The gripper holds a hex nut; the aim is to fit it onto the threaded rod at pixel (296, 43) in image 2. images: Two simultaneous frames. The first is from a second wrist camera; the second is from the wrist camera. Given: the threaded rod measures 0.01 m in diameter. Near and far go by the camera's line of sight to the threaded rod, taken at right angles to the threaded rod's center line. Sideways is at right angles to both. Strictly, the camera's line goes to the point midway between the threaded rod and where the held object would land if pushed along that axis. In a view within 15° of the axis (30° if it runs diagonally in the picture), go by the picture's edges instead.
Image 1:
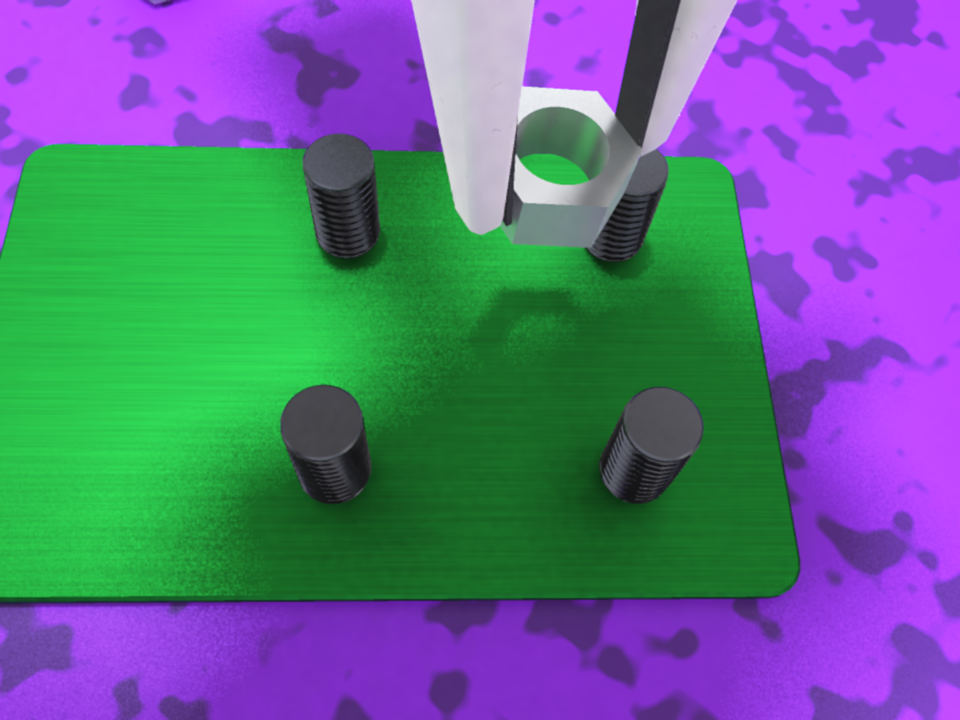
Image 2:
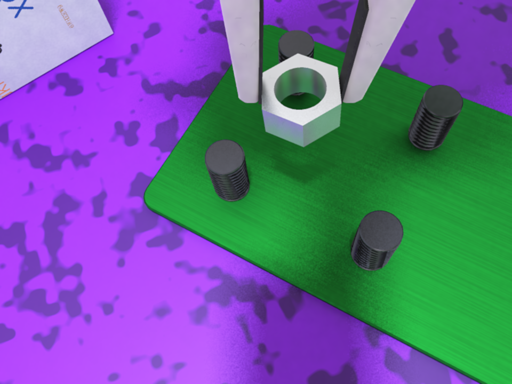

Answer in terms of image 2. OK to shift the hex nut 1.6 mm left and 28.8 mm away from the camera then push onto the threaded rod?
No. Tilt the hex nut's back end 3 degrees right and 2 degrees toward the camera, pivoting on its bottom. Then make that move, and slide it straight on.

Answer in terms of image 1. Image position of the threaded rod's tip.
[664, 422]

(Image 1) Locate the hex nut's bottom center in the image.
[548, 190]

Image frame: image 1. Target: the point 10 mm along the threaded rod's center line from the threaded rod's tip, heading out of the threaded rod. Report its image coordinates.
[685, 387]

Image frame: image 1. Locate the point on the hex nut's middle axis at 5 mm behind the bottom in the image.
[555, 164]

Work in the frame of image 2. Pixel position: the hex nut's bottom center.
[301, 112]

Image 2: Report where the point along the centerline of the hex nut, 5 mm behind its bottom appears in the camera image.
[300, 98]

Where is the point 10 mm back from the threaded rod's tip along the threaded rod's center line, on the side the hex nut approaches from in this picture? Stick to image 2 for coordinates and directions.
[296, 16]

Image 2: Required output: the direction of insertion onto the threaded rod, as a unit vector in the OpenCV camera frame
[0.07, 0.40, 0.91]

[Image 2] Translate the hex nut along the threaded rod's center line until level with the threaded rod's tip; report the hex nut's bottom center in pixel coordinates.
[300, 137]

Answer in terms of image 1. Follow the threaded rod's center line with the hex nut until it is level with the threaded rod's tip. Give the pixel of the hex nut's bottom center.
[537, 242]

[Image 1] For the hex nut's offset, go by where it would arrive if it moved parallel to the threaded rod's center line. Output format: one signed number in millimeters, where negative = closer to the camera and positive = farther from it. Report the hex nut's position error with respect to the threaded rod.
18.3
